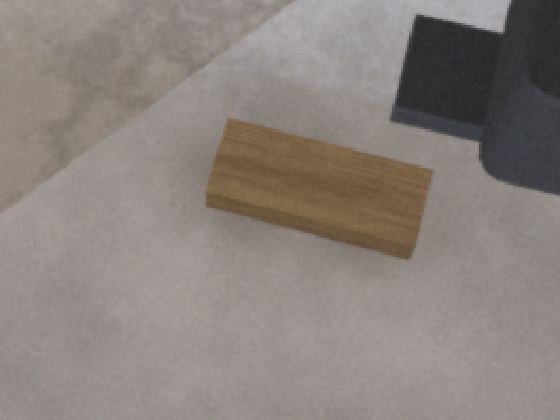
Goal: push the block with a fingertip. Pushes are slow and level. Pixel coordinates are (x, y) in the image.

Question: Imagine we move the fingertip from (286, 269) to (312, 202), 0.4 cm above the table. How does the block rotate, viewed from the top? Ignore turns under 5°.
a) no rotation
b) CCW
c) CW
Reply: a
